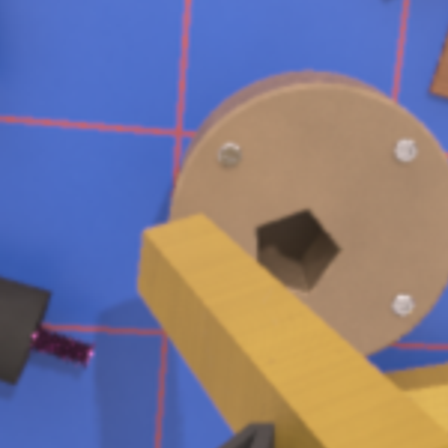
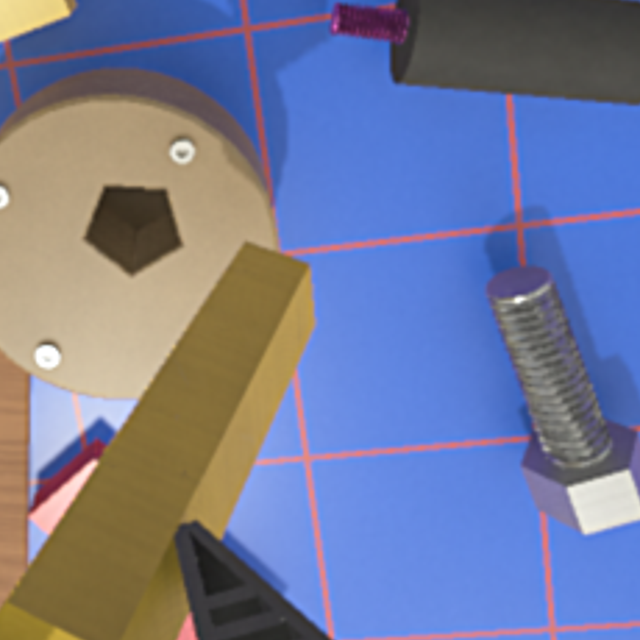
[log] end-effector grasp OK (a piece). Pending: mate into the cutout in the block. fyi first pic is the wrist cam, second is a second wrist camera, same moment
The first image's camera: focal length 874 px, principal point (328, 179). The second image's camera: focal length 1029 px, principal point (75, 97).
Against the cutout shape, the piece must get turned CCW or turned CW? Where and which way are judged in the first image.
CCW
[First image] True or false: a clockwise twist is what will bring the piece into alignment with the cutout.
False
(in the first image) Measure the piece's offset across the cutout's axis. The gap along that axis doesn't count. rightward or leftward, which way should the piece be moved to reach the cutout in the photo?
rightward
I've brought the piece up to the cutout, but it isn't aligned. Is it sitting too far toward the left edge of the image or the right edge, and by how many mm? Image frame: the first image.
The left edge, 26.4 mm
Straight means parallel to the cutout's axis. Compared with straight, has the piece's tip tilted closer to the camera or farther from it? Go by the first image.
Closer to the camera.
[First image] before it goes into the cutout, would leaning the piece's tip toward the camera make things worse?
yes
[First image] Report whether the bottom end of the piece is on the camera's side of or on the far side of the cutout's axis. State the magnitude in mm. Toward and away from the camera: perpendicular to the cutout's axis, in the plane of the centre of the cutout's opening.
9.5 mm to the camera's side
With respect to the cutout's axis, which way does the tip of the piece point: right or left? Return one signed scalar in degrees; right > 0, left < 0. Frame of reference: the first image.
-18
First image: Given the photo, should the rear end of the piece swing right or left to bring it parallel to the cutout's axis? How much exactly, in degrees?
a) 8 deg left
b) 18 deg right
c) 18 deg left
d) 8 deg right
c
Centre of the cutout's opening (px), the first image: (294, 252)
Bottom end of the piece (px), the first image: (181, 260)
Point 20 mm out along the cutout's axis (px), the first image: (301, 279)
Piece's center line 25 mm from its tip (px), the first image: (217, 300)
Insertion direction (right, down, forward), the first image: [-0.11, -0.23, 0.97]
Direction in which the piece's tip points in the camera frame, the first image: [-0.42, -0.23, 0.88]
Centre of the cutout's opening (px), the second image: (133, 227)
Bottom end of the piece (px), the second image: (267, 291)
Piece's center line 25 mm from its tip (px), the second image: (231, 354)
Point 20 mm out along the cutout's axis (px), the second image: (128, 262)
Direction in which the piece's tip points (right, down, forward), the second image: [0.41, -0.29, 0.86]
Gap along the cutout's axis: 28.9 mm
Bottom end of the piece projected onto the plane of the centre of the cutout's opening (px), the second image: (258, 236)
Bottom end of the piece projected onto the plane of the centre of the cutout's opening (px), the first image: (187, 223)
